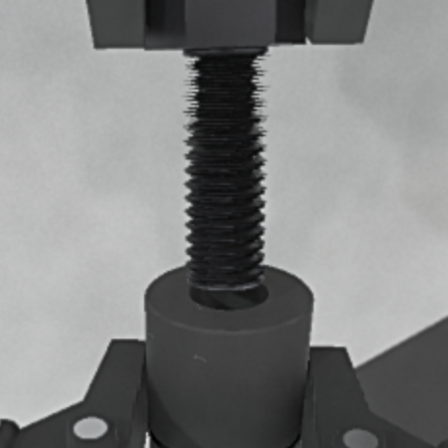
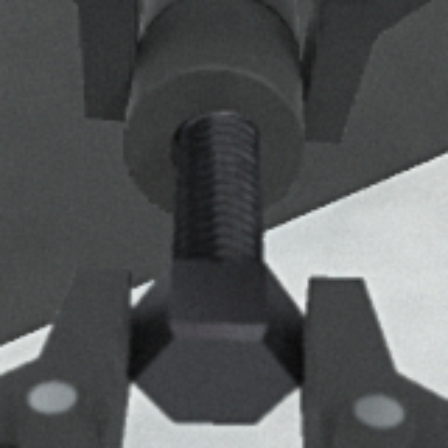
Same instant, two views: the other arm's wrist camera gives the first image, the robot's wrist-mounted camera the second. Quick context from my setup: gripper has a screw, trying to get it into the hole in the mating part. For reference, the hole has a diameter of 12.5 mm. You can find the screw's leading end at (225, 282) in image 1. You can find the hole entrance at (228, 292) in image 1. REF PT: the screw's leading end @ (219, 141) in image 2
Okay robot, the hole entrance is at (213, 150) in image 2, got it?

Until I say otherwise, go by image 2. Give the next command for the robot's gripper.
Swing the screw's back end 9° toward the camera, pivoting on its leading end. Move the screw 0.8 mm left and 3.6 mm away from the camera. Then guide it straight in.
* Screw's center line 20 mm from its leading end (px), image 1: (225, 141)
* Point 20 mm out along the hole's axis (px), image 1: (233, 163)
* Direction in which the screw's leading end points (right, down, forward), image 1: [0.03, 0.92, 0.40]
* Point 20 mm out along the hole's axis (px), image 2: (209, 231)
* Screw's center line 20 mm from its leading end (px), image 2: (217, 244)
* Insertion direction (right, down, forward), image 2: [0.08, -0.66, 0.74]
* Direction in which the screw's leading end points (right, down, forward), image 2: [0.06, -0.78, 0.63]
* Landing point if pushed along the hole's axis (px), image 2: (220, 129)
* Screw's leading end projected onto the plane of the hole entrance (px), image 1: (224, 302)
